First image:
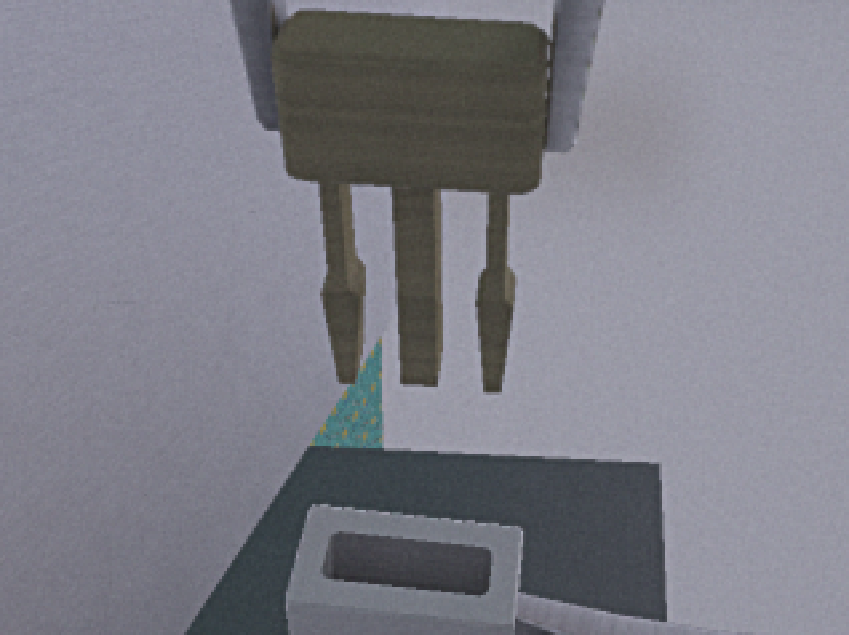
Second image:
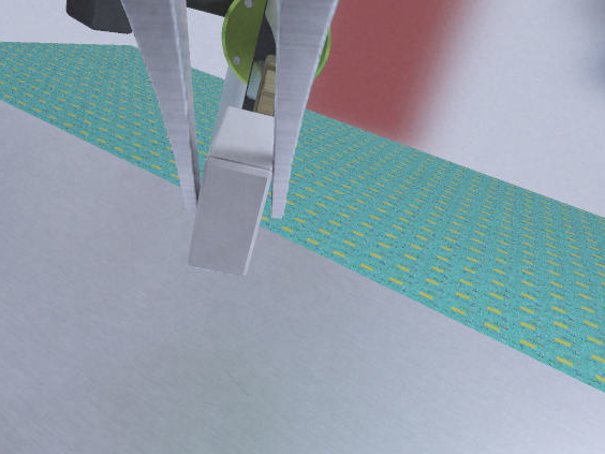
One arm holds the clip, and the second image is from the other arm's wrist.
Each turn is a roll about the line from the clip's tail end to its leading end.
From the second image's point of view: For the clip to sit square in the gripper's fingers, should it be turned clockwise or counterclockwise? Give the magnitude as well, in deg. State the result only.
counterclockwise, 0.5°
